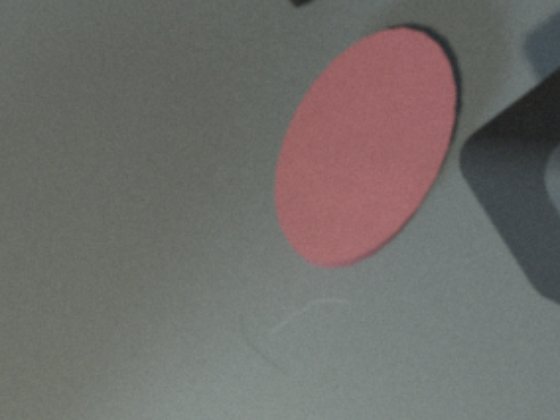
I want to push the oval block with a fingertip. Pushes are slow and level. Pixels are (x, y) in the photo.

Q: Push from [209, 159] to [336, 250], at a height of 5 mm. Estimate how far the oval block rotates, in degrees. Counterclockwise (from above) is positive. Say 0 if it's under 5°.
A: 36
